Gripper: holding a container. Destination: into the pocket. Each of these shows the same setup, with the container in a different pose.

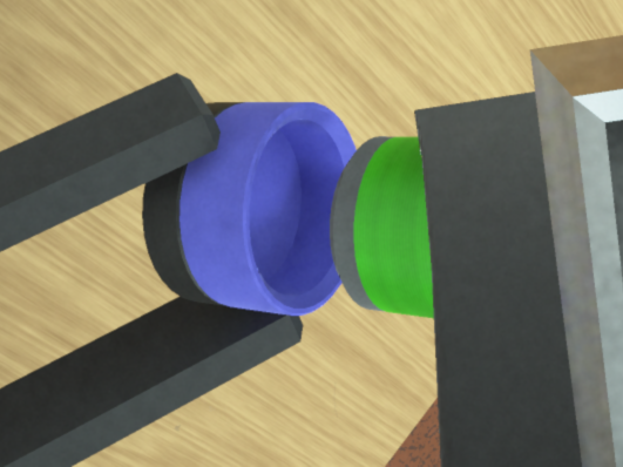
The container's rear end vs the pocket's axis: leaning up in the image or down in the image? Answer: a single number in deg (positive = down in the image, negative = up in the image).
0.0
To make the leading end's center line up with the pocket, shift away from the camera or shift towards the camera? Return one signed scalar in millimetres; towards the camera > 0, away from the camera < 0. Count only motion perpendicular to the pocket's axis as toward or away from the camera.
-4
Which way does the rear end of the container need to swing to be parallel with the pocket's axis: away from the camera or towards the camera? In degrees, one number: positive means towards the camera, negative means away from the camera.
0.0

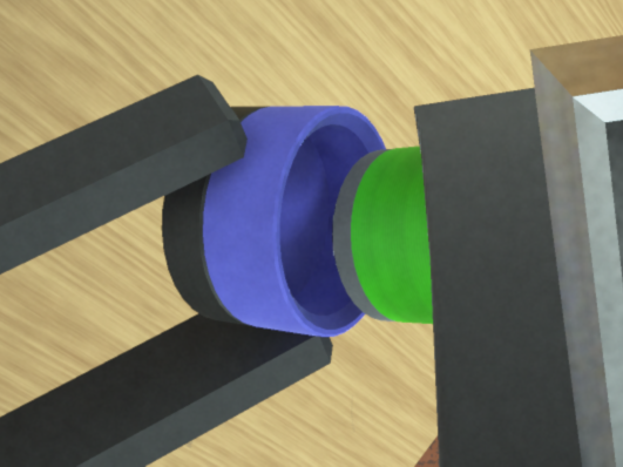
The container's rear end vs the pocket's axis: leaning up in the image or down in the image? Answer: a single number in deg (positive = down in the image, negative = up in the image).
-4.5
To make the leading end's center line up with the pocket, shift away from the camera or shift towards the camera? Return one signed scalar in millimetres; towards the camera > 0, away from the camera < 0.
7
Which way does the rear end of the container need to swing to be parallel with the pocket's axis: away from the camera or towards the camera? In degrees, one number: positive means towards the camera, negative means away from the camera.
-8.9

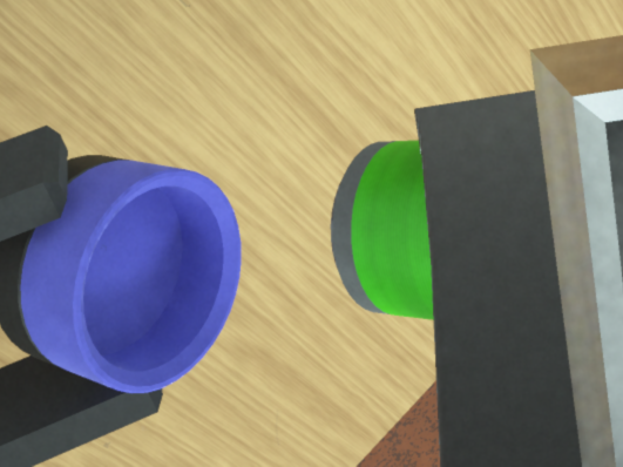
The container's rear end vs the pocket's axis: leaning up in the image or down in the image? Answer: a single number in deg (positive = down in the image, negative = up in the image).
-6.0
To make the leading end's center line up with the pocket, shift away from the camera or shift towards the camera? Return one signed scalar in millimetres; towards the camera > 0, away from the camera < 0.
15
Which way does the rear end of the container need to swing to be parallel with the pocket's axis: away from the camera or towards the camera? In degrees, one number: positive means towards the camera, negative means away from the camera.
-3.1

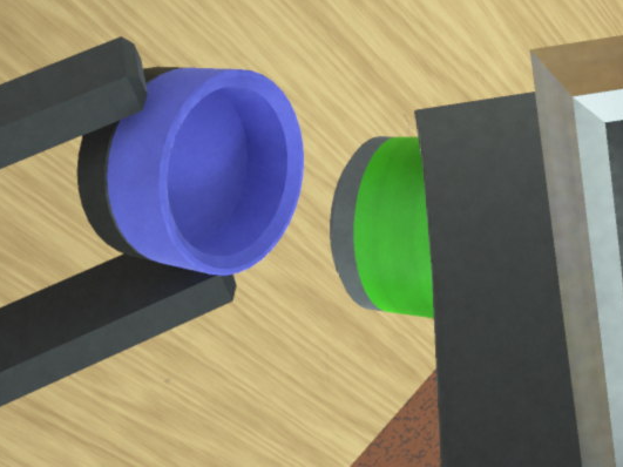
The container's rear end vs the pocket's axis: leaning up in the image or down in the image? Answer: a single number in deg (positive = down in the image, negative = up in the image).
-3.7
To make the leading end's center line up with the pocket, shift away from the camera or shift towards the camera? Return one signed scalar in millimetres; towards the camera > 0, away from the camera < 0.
3
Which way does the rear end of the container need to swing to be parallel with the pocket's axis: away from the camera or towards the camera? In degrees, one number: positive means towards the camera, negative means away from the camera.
4.6

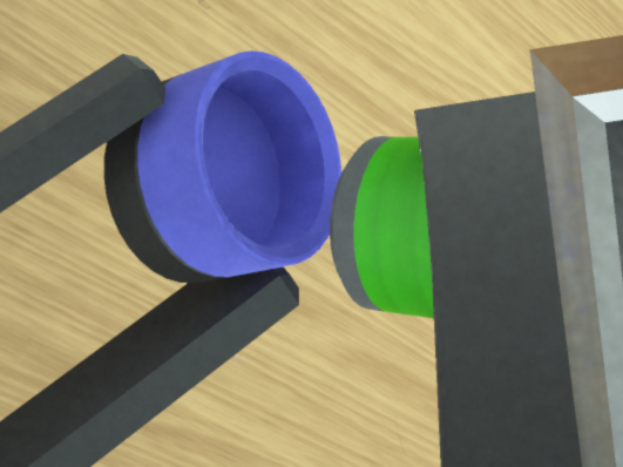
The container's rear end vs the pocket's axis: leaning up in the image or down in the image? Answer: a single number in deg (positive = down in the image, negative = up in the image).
13.8
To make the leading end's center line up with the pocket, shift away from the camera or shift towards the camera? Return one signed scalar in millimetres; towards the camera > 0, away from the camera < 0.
4
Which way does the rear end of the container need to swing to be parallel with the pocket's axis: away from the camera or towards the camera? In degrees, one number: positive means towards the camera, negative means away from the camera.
2.5

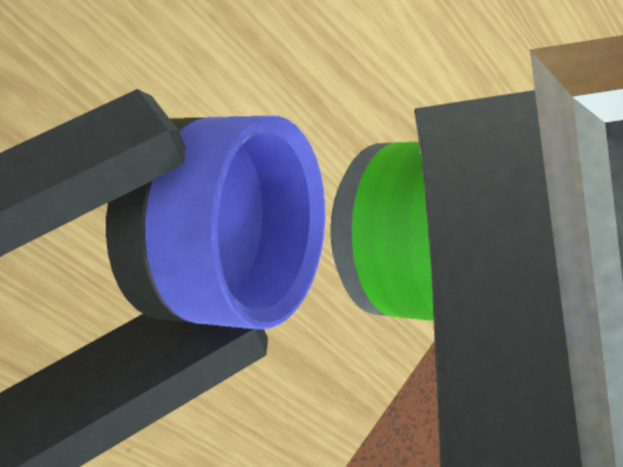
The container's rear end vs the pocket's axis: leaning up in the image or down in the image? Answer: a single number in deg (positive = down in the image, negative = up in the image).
-0.2
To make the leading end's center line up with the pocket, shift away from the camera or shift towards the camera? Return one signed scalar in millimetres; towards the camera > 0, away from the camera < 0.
-1
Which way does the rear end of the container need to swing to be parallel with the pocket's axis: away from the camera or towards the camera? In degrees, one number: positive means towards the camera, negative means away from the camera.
-8.9

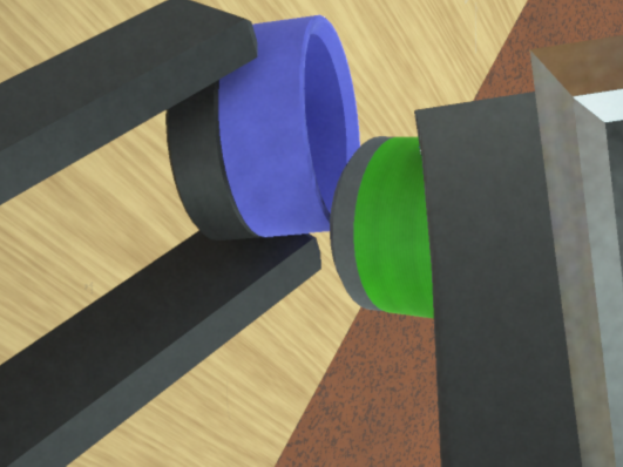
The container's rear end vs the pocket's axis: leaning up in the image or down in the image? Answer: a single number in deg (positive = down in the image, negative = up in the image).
6.7
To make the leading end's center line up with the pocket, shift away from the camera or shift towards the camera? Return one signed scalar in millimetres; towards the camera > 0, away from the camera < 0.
-4
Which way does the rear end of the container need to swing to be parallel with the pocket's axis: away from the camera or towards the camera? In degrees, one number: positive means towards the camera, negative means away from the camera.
-18.1

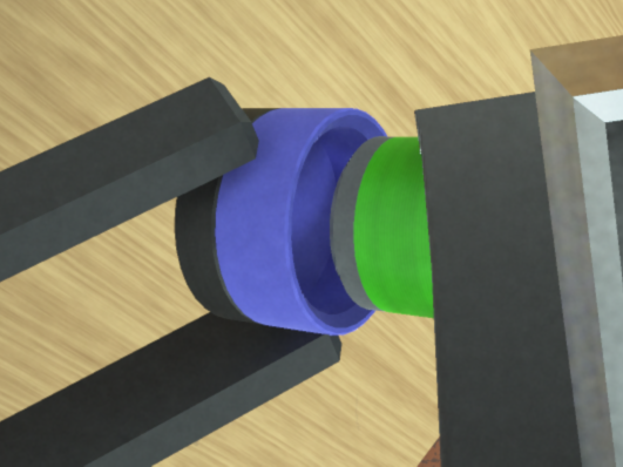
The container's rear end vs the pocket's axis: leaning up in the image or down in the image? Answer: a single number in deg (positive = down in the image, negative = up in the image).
0.0
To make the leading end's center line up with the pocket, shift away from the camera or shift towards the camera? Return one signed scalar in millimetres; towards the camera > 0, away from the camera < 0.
0
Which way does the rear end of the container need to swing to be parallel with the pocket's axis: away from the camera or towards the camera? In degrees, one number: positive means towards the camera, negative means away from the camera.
0.0
